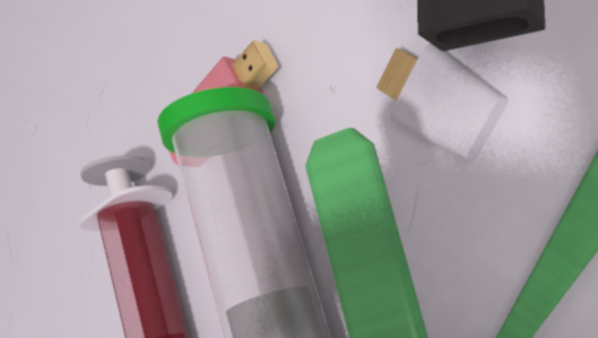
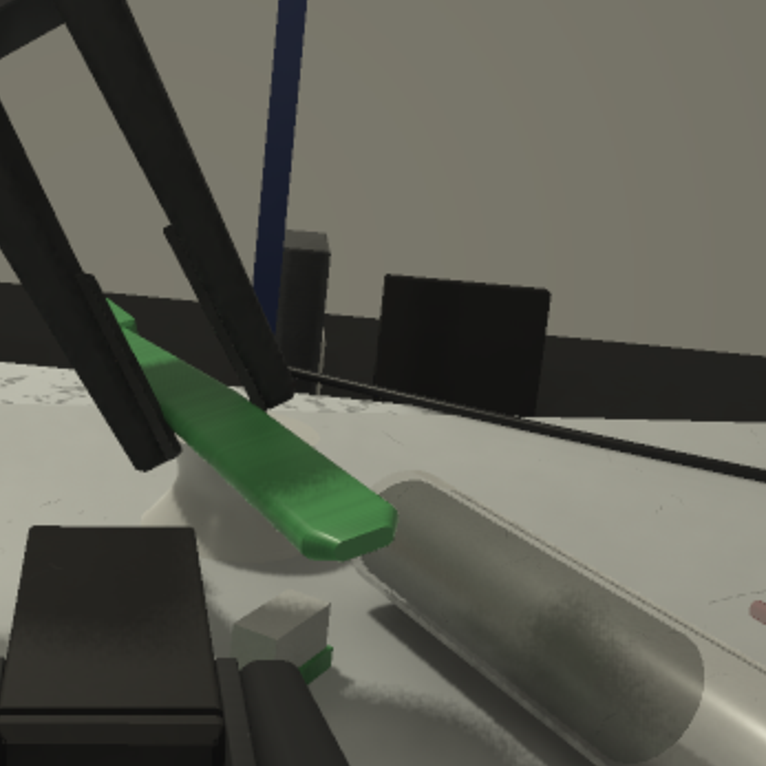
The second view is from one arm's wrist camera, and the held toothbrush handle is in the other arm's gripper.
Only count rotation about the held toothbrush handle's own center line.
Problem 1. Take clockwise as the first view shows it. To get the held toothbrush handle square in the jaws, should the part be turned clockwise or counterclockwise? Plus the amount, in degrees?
Clockwise, 17°

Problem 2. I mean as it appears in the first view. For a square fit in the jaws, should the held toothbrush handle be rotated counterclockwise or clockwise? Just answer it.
Clockwise
